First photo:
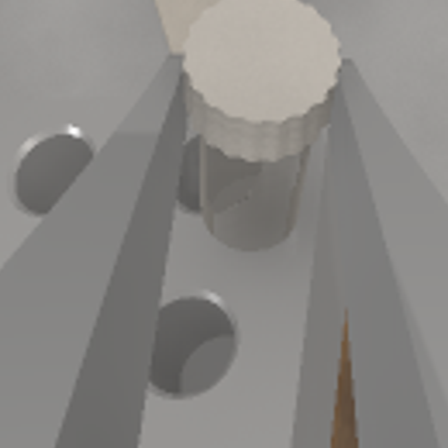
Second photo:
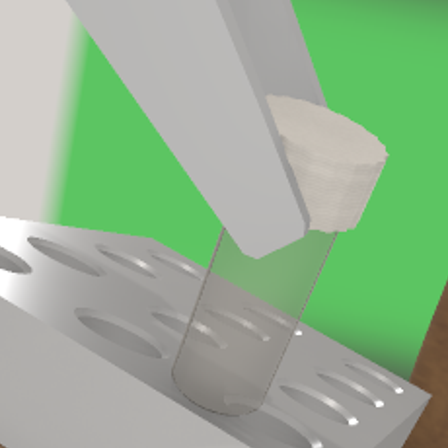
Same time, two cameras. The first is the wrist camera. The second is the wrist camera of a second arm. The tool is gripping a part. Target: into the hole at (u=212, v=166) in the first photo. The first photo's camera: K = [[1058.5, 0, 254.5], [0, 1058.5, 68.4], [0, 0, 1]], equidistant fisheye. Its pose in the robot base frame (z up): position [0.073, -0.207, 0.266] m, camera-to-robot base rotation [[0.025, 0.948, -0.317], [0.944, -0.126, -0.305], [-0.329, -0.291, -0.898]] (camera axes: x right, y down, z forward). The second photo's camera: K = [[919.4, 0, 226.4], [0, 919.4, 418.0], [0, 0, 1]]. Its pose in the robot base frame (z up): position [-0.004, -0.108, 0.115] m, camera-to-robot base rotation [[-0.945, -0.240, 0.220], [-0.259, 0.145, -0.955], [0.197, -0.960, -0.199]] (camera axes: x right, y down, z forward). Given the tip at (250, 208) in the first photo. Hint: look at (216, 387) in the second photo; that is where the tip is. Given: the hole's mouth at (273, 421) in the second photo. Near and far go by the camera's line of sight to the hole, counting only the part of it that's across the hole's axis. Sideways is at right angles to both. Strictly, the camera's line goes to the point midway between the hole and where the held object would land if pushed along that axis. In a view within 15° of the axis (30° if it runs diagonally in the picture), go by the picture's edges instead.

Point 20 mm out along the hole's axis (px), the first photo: (174, 113)
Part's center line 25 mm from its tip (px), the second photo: (262, 272)
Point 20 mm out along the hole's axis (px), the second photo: (321, 330)
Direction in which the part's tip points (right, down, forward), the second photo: [-0.32, 0.75, 0.58]
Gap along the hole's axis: 2.9 mm
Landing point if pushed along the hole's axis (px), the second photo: (209, 400)
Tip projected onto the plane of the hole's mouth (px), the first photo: (254, 215)

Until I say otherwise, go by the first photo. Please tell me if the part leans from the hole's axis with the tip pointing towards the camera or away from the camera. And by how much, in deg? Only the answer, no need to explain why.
12° away

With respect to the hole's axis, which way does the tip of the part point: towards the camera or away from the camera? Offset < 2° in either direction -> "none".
Away

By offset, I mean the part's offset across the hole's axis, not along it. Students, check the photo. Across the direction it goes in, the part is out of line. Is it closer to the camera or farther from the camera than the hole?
Closer

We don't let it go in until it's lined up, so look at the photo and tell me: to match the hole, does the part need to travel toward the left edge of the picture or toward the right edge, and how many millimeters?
Toward the left edge, 1.1 mm

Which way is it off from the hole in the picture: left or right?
Right

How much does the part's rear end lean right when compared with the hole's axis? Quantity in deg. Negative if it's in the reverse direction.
+16

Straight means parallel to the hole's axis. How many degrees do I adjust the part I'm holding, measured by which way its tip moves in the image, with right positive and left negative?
16°
